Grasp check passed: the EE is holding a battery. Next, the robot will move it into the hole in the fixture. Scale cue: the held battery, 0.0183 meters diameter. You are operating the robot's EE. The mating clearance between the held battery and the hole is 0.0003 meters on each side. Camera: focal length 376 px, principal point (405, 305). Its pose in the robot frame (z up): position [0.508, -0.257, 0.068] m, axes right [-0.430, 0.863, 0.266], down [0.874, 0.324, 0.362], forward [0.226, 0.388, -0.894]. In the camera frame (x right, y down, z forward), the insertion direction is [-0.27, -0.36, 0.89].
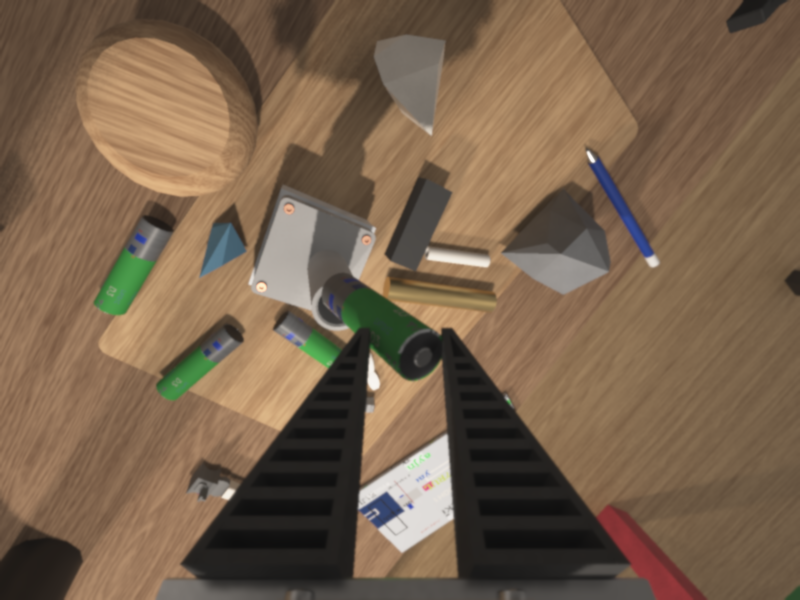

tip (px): (340, 292)
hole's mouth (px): (338, 306)
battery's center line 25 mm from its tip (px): (365, 311)
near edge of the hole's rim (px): (332, 288)
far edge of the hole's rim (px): (344, 324)
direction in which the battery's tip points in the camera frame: [-0.53, -0.34, 0.78]
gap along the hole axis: 2.5 mm
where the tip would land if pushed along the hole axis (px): (340, 290)
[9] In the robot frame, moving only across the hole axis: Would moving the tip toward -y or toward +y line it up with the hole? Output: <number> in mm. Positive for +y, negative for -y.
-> 2.5
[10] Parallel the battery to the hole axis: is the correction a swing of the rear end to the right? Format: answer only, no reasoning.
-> no
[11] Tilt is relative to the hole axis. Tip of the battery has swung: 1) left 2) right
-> 1
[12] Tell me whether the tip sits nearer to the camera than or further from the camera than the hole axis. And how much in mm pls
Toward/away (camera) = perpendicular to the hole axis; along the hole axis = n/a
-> nearer, 7.5 mm
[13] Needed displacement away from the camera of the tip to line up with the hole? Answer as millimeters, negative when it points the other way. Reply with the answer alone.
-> 7.5
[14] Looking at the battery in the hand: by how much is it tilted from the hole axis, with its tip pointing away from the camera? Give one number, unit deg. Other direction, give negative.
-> -5
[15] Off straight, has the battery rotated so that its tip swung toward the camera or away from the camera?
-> Toward the camera
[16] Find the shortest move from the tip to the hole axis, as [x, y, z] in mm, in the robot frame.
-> [7.6, 2.5, 0.0]
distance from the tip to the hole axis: 8.0 mm
